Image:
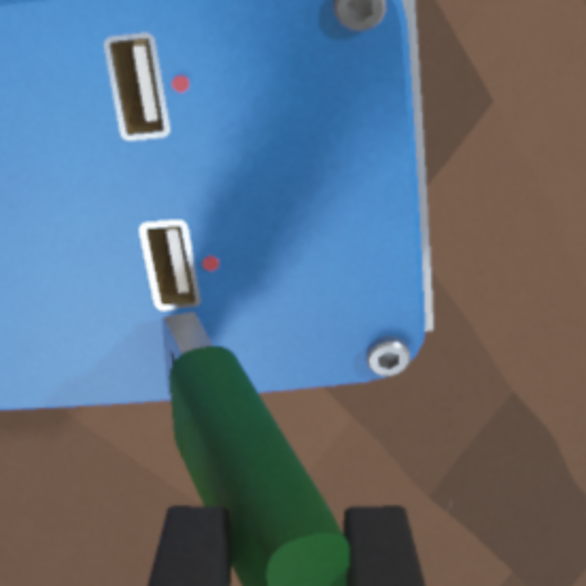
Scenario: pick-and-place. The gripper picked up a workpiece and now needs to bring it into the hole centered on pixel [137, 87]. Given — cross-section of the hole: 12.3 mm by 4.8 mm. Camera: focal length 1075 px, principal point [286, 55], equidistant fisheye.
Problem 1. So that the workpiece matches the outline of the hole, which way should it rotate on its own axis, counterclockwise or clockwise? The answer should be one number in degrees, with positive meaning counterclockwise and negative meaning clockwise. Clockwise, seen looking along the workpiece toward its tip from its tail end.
+6
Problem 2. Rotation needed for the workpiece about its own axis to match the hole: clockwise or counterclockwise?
counterclockwise
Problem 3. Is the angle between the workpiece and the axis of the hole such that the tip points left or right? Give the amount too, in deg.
16° left
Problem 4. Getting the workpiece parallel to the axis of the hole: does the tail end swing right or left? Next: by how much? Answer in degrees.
16° left
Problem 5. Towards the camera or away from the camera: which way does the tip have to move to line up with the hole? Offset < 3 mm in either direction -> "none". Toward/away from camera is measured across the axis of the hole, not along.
towards
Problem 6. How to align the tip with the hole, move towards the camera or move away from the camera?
towards
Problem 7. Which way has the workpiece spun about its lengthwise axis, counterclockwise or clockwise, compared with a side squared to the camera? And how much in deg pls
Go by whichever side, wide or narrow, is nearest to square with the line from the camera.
19° clockwise
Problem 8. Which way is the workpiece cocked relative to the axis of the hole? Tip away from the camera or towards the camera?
away
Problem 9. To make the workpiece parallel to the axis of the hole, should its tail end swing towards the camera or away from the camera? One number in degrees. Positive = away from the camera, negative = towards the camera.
+11
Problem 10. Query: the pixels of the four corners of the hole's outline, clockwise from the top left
[108, 41], [149, 37], [165, 131], [126, 135]
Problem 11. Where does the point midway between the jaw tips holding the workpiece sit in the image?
[286, 536]
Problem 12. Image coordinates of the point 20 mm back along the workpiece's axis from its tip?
[223, 435]
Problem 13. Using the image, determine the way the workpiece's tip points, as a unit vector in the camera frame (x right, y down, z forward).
[-0.33, -0.24, 0.91]
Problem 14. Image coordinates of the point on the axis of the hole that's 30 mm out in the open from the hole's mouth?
[105, 221]
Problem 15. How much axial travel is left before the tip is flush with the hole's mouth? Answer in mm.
2.9 mm
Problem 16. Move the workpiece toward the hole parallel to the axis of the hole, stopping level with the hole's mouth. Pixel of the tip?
[182, 339]
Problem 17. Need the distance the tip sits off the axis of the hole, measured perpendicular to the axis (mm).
37.3
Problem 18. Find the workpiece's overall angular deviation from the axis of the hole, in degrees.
19
